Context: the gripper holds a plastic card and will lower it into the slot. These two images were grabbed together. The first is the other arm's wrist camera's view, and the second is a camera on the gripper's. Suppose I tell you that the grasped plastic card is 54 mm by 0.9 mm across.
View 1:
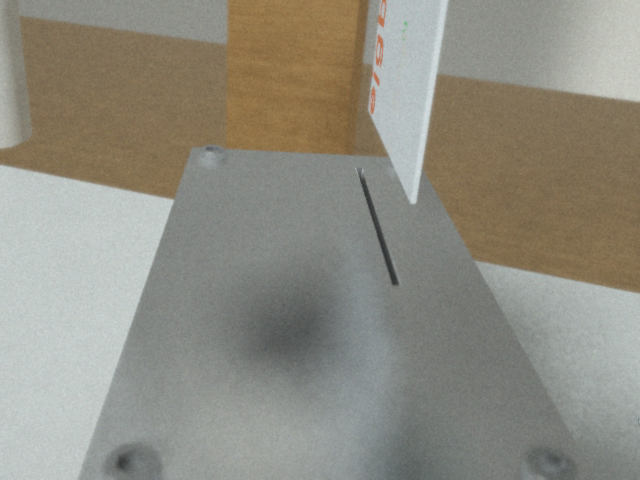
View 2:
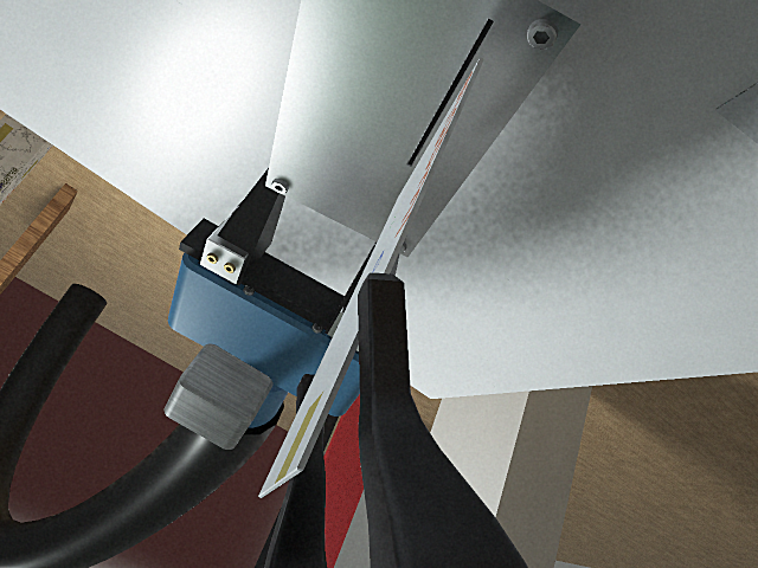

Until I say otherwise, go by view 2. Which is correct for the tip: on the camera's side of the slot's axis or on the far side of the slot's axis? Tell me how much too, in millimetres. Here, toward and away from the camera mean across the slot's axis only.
2 mm to the camera's side
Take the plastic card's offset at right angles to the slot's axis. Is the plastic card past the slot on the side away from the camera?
No
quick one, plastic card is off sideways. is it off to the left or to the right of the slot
to the right
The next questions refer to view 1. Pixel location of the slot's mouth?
(374, 215)
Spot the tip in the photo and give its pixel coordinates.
(387, 149)
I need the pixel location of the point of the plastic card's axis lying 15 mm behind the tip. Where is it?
(397, 73)
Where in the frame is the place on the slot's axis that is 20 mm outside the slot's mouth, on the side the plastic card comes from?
(386, 122)
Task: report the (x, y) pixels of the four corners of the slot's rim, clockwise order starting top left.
(357, 169), (362, 169), (399, 281), (391, 281)
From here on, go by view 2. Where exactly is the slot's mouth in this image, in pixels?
(443, 104)
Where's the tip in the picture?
(434, 139)
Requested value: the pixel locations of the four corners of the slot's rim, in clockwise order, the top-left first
(486, 23), (491, 25), (412, 164), (408, 162)
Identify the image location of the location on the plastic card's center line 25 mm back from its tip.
(398, 218)
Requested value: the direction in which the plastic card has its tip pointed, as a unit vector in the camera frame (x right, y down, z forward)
[0.36, -0.81, 0.47]
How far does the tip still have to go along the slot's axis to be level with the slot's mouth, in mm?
14 mm
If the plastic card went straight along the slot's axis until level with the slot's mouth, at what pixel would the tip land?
(451, 101)
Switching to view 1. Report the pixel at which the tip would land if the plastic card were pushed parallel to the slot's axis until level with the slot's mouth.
(379, 211)
